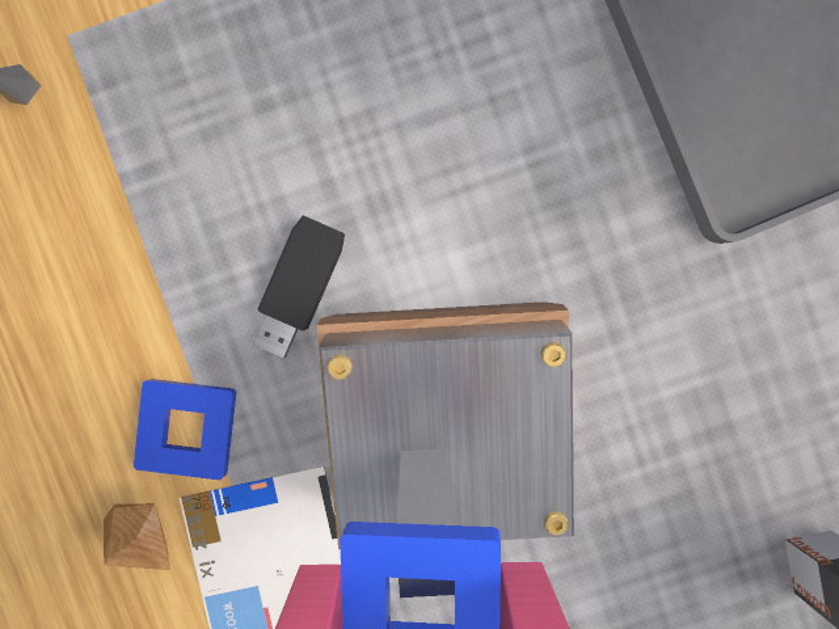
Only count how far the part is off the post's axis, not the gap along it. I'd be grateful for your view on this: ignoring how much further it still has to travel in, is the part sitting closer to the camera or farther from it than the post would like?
farther

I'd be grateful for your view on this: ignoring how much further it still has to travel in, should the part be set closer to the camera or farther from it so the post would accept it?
closer

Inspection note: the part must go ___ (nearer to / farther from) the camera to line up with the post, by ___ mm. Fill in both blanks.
Nearer to, 2 mm

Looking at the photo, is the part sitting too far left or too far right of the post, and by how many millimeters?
Too far left, 1 mm

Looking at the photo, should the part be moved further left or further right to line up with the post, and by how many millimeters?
Further right, 1 mm

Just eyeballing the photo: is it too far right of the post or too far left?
It's too far left.

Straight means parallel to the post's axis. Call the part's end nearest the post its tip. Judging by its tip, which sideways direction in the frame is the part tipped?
Right

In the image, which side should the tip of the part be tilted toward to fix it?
Left

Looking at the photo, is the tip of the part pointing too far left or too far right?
It's pointing too far right.

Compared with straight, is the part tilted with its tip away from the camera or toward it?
It's tilted with its tip away from the camera.

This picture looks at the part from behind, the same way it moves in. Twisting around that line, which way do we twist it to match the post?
Counterclockwise.

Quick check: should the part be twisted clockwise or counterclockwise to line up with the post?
counterclockwise

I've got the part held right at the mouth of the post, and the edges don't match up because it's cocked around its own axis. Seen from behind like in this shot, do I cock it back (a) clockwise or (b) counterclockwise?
b
